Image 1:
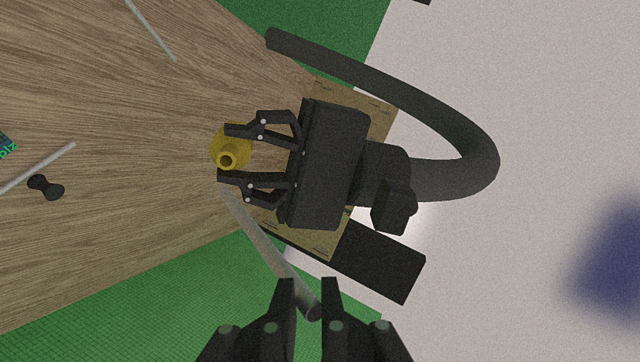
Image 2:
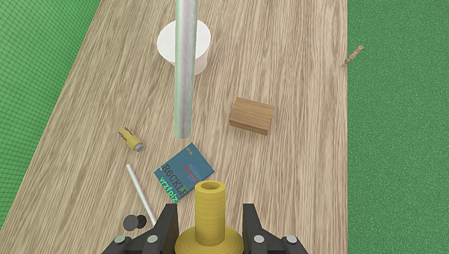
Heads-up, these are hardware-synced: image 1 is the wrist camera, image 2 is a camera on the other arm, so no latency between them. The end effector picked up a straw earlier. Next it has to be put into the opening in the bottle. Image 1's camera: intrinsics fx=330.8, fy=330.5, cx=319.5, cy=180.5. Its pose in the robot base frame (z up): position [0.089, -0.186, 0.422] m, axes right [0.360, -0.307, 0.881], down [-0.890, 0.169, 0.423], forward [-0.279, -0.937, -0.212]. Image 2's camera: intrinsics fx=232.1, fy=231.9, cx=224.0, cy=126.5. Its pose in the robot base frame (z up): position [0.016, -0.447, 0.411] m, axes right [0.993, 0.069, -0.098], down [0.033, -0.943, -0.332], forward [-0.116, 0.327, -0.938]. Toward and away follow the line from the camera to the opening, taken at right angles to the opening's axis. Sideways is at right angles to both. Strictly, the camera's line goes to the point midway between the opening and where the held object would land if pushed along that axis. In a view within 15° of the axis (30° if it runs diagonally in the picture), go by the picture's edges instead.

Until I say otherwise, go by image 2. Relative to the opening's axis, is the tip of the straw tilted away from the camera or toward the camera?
Away
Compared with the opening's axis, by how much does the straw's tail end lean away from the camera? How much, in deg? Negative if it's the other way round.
-20.4
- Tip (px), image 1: x=222, y=189
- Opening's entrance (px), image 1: x=225, y=161
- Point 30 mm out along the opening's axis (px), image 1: x=221, y=171
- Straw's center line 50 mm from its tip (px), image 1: x=239, y=212
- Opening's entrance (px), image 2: x=210, y=185
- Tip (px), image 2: x=182, y=134
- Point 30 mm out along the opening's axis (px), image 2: x=211, y=132
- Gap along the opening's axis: 29 mm
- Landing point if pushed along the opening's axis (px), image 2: x=183, y=187
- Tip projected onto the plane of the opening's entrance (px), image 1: x=226, y=177
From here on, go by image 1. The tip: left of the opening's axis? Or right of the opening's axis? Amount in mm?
Right, 6 mm
